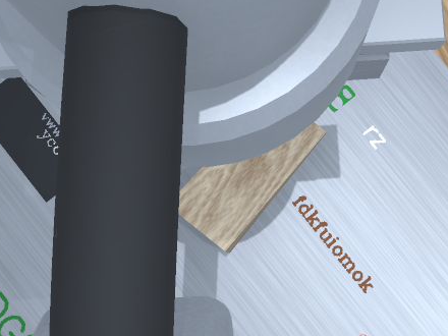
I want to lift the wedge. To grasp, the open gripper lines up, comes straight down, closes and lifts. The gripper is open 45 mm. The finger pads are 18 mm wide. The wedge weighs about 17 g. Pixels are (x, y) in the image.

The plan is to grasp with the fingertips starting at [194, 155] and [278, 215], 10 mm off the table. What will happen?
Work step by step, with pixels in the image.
Way in: clear.
The fingers overlap it by 8 mm from their tips.
Width at the pads: 31 mm
Once gripped, the pads press on it head-on.
Weight: about 17 g
Center of mass: [238, 184], 1 mm horizontally from the middle of where it's gripped
The pads can hold that.
Answer: It's held firmly, and lifts cleanly.
